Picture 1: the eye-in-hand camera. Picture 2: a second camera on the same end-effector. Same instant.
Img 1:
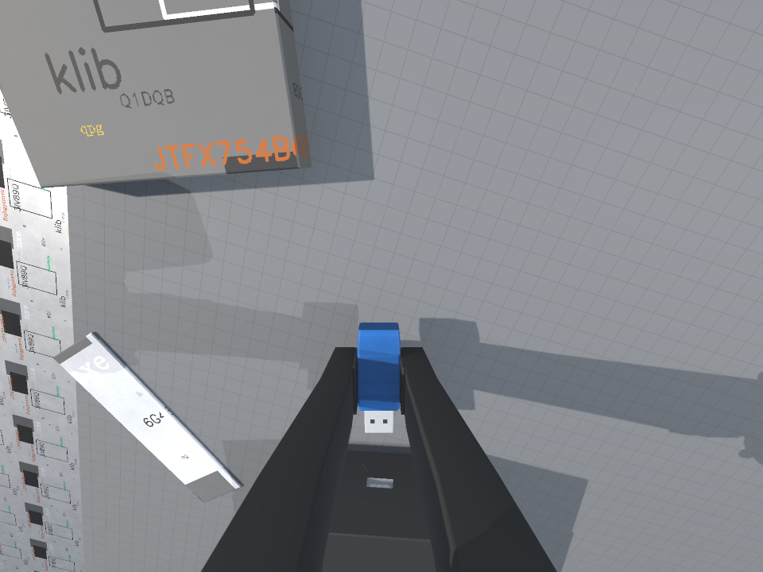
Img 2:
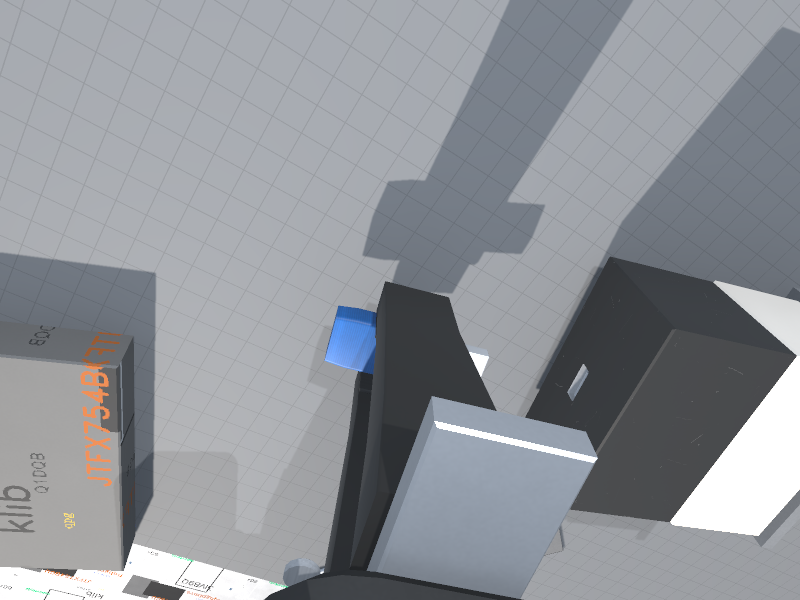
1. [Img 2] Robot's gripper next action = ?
Swing the grasped connector's back end 3° toward the bottom of the picture and 6° nearer to the camera, pivoting on its tip. Turn it 3° clockwise, as seen from its back end. Shift the grasped connector 1 mm toward the top of the picture and 1 mm further from the camera. Then push it straight in.
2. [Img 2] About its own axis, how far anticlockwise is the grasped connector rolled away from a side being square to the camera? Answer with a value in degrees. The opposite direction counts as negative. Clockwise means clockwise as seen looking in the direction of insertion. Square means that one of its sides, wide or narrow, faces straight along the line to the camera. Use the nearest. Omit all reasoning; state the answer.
-30
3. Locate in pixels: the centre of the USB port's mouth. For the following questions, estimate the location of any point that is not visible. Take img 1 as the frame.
(379, 483)
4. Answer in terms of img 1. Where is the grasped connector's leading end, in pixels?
(378, 429)
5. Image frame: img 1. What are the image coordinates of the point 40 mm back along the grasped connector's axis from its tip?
(378, 343)
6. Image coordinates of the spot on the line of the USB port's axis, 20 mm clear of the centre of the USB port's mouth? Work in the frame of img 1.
(380, 450)
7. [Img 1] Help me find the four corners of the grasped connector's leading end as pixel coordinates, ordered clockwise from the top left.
(365, 426), (392, 426), (393, 433), (364, 433)
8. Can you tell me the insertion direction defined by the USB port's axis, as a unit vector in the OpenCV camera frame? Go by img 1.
[-0.01, 0.93, 0.35]
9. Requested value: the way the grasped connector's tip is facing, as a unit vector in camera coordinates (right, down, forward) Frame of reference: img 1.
[0.00, 0.97, 0.24]
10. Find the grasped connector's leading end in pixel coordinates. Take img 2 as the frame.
(482, 369)
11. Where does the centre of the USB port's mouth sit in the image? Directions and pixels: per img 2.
(577, 382)
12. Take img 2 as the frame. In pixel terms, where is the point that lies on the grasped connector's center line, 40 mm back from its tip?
(354, 338)
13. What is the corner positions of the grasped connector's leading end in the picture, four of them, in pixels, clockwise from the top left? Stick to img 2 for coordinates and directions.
(487, 349), (489, 357), (476, 389), (474, 381)
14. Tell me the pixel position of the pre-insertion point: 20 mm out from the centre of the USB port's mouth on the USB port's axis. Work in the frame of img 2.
(521, 372)
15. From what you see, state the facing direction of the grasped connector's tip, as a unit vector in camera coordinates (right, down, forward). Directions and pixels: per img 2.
[0.96, 0.24, 0.13]
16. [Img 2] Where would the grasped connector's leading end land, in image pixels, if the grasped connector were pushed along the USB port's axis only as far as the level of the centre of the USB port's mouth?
(578, 387)
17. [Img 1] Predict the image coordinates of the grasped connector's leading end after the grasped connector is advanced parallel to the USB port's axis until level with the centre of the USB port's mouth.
(378, 486)
